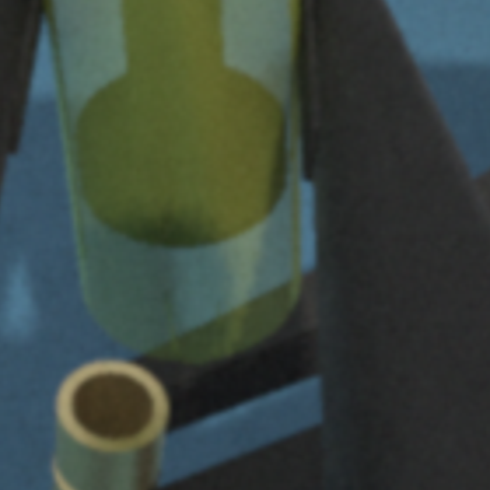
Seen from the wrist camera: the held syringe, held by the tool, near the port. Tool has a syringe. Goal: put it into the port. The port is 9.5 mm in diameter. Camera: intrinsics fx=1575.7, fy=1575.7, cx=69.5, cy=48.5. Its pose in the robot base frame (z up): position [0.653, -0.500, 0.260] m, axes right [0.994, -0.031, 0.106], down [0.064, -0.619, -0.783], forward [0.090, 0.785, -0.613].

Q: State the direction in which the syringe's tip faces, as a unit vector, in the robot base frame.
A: [0.20, 0.01, -0.98]

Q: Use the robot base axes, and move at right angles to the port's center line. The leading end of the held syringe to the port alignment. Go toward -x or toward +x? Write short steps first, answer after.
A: Move to the right ≈ -8.5 mm, along [0.99, -0.16, 0.06]
Move further from the camera ≈ -3.4 mm, along [0.16, 0.99, 0.04]
x: -8.5 × 0.99 + -3.4 × 0.16 = -9.0 mm
Final answer: -x

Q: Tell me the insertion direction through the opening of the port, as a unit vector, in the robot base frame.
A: [0.07, 0.03, -1.00]

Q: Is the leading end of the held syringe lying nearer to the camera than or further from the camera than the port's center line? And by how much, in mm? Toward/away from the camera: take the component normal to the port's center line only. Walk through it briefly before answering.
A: Tip at (195, 348), port at (112, 405)
Gap along the axis ≈ 7.7 mm
Pushed straight in, it lands at (189, 391)
Its miss has a component of 24.0 px further from the camera
Scale that way ≈ 7.08 px/mm
Offset = 24.0 / 7.08 = 3.4 mm
Final answer: 3.4 mm further

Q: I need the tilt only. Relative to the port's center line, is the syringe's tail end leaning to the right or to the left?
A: Left

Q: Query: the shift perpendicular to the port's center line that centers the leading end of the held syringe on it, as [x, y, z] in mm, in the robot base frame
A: [-9.0, -2.0, -0.7]
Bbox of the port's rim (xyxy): [70, 371, 154, 440]
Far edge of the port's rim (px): (117, 372)
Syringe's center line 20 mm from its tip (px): (186, 221)
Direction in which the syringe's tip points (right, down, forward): [0.10, 0.77, 0.63]
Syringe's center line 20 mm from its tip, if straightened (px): (212, 223)
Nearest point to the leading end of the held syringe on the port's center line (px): (116, 362)
